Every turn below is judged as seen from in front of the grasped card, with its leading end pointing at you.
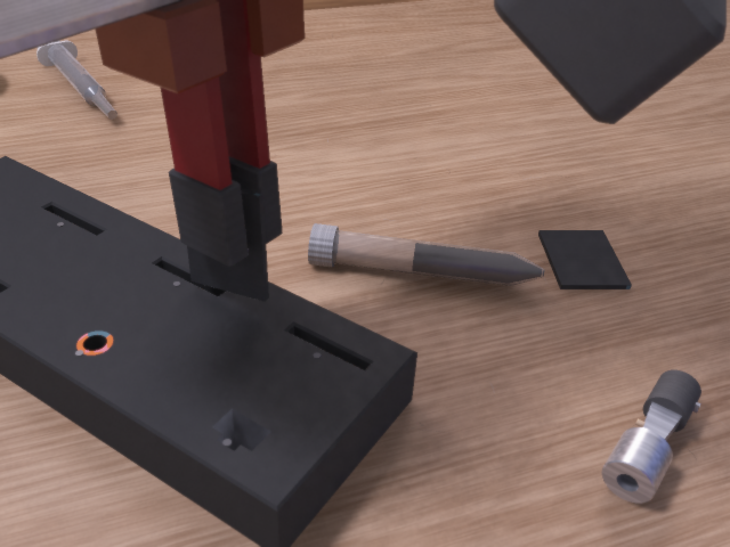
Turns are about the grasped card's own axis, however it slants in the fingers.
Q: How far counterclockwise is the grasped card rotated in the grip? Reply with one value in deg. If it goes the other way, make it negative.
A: -14
